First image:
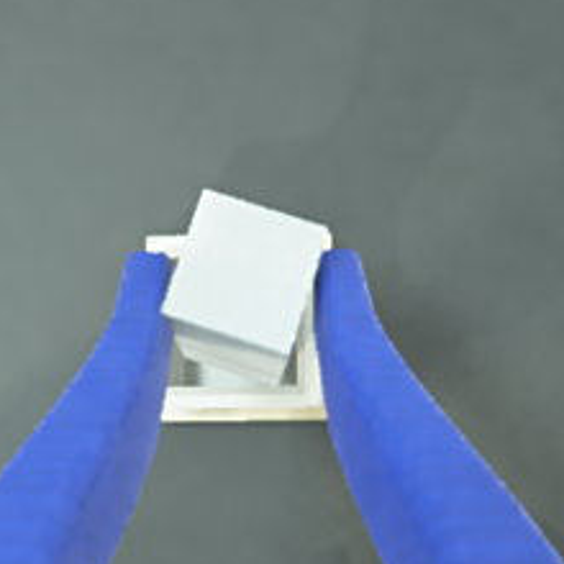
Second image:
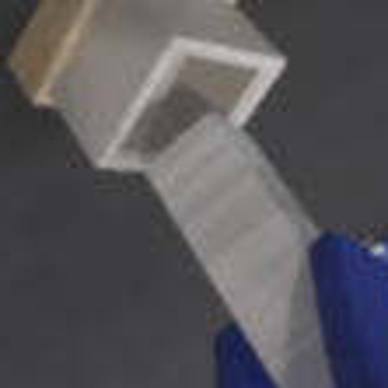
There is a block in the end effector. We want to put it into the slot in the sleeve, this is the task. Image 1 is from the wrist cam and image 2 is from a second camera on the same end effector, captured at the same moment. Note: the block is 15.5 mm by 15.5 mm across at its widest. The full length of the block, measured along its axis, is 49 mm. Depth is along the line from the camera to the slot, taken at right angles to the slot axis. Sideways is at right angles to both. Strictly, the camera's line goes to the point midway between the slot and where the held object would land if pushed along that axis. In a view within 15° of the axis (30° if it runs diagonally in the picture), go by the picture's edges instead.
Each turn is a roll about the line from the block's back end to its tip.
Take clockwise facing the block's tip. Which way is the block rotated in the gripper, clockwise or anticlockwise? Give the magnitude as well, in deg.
18.6 degrees anticlockwise
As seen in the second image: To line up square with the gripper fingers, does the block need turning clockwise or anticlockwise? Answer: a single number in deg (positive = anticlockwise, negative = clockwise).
18.6
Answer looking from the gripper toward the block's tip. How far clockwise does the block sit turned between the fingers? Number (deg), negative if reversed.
18.6
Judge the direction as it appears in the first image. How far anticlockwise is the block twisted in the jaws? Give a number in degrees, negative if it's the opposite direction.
-18.6
